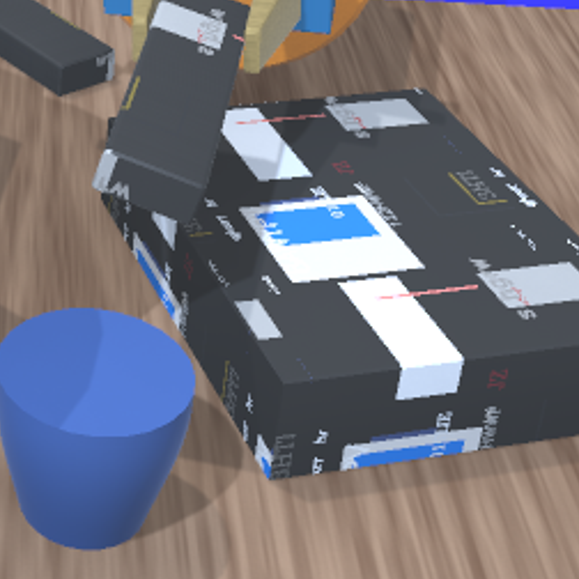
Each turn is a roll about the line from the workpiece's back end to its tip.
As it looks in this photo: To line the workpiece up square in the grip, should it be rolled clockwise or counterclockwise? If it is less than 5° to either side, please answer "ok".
counterclockwise

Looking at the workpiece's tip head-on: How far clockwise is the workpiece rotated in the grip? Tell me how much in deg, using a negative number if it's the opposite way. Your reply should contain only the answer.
18

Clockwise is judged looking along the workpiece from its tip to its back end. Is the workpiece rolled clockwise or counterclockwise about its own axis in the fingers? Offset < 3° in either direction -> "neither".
clockwise
